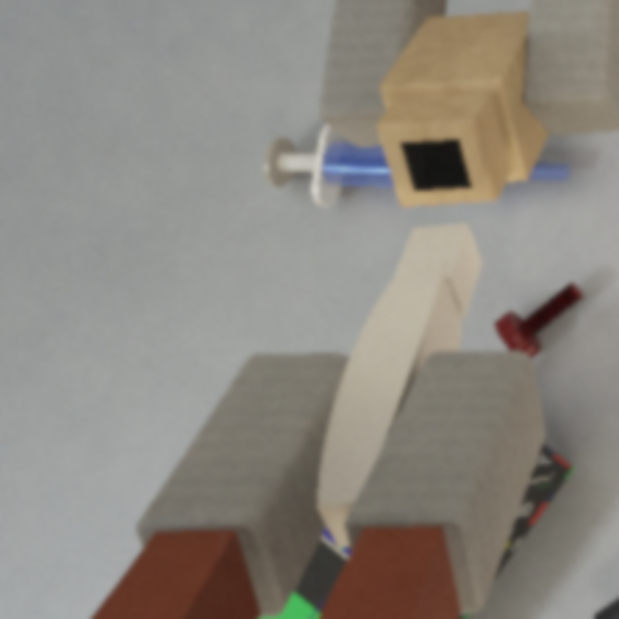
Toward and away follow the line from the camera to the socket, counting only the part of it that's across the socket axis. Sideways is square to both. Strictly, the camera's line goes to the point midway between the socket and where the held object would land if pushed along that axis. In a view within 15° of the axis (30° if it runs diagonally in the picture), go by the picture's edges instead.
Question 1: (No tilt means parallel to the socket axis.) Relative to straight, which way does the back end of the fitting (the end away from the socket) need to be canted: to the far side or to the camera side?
Camera side
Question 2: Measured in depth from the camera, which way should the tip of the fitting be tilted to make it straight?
Away from the camera
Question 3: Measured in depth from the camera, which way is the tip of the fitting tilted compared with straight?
Toward the camera
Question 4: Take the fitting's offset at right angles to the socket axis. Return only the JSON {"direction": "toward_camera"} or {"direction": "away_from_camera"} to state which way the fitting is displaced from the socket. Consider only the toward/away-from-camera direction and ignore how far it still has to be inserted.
{"direction": "away_from_camera"}
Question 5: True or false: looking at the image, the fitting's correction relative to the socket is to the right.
False
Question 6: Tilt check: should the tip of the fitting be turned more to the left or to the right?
right
